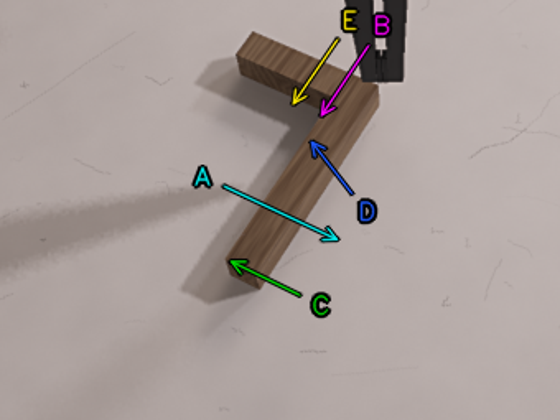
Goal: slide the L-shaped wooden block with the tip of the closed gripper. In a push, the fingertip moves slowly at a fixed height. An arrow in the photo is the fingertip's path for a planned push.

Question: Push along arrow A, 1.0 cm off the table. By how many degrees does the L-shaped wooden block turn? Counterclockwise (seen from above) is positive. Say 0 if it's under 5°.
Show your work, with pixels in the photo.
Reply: The push goes from (224, 186) to (336, 239).
In the photo, it goes mostly right.
The center of mass is at (302, 142).
The push's line passes below the center of mass.
Pushing right, below the center of mass, turns it counterclockwise.
Answer: 34
